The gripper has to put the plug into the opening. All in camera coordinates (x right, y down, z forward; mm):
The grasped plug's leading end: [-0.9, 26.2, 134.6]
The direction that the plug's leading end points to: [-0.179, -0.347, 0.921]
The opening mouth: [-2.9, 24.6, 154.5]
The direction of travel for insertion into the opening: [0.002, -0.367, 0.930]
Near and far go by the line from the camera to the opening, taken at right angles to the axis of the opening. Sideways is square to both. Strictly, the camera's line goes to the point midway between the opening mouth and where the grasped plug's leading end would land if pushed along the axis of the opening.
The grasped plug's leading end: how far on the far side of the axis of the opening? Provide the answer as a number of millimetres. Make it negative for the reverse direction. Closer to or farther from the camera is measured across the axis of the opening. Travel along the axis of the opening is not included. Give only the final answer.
-5.9

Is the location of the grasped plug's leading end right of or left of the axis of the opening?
right

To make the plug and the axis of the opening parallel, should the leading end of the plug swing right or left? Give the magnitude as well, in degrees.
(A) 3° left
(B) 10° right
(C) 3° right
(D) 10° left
B

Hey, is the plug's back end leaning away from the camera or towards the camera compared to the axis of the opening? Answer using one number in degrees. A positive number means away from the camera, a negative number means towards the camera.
-1
